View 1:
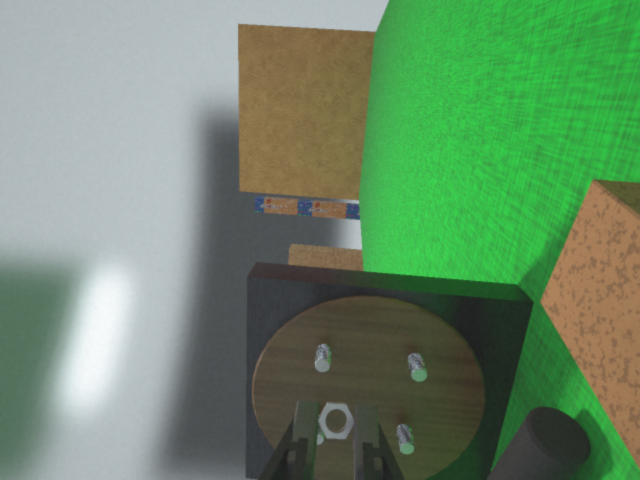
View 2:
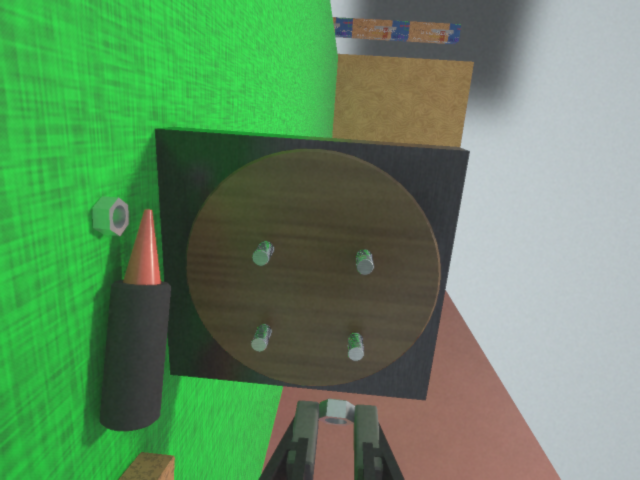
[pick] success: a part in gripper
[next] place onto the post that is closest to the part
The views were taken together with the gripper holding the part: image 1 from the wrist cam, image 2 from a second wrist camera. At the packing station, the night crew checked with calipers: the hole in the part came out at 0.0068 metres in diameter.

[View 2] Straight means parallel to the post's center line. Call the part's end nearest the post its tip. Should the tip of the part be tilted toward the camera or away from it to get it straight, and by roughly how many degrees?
Away from the camera, 35°
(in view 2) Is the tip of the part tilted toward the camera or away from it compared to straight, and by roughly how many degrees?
Toward the camera, 35°
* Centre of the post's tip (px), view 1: [322, 365]
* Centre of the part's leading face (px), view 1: [335, 418]
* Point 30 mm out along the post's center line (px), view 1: [316, 425]
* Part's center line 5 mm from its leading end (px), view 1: [336, 421]
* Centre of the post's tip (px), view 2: [355, 354]
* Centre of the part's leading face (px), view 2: [337, 403]
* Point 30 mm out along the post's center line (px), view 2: [357, 412]
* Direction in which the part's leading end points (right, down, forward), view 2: [0.11, -0.79, 0.60]
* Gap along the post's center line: 27 mm
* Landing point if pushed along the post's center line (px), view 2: [339, 353]
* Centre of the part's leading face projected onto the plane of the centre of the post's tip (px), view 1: [338, 366]
